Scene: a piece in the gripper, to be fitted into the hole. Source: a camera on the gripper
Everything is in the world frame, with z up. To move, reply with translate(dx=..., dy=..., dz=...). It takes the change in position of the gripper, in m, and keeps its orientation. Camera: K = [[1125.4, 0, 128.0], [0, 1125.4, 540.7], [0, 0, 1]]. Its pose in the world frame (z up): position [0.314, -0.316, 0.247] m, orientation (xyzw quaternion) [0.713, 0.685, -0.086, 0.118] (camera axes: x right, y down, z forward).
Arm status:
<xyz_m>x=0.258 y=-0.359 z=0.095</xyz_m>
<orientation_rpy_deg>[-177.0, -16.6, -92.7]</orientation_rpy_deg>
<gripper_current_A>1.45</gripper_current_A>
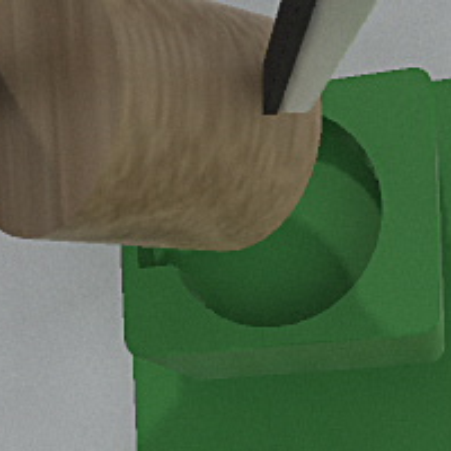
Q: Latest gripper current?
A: 1.45 A
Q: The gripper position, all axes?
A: x=0.258 y=-0.359 z=0.095
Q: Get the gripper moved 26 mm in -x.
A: translate(dx=-0.026, dy=0.000, dz=0.000)
